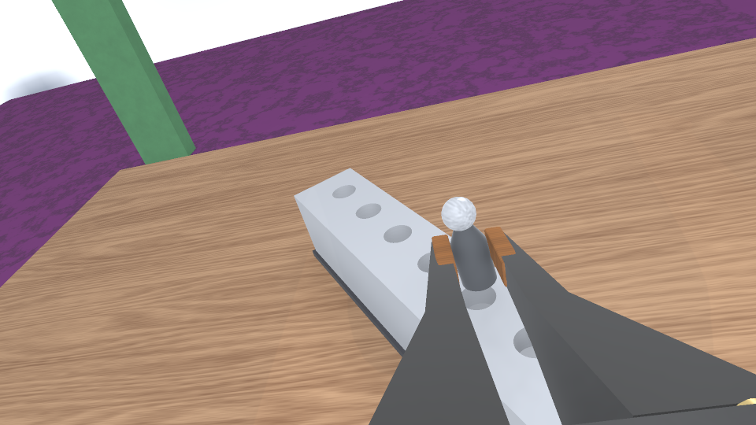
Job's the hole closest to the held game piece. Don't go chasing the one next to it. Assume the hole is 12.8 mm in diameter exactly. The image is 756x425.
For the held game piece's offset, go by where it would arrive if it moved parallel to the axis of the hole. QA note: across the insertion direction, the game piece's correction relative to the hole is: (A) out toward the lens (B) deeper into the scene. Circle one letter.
A
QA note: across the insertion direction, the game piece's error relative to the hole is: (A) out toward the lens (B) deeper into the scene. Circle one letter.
B
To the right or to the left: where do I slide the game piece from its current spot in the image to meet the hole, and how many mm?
To the left, 1.7 mm
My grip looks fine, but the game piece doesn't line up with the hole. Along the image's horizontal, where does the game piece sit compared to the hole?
To the right of it.
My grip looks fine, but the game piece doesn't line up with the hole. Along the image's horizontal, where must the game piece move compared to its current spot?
To the left of it.
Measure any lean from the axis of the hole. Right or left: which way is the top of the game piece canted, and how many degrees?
Left, 5 degrees
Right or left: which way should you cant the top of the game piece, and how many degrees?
Right, 5 degrees
